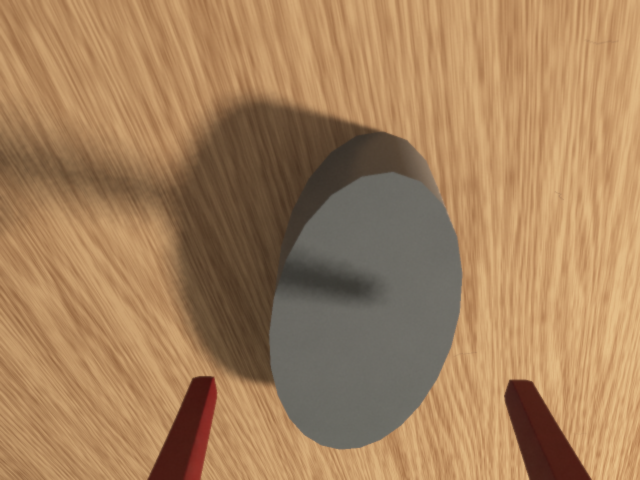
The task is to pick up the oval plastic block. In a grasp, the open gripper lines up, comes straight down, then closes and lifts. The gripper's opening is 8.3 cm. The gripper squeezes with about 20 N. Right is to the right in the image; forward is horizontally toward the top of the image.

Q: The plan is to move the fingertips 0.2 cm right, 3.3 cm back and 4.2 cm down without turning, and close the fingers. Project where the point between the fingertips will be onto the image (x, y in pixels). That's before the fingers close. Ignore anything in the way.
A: (356, 354)

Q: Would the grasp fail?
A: No

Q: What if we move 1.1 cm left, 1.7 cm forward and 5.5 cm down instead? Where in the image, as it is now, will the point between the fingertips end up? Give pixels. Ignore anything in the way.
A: (325, 230)

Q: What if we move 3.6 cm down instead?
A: (355, 301)

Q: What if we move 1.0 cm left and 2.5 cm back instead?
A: (324, 438)

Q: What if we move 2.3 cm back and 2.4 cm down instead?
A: (354, 374)
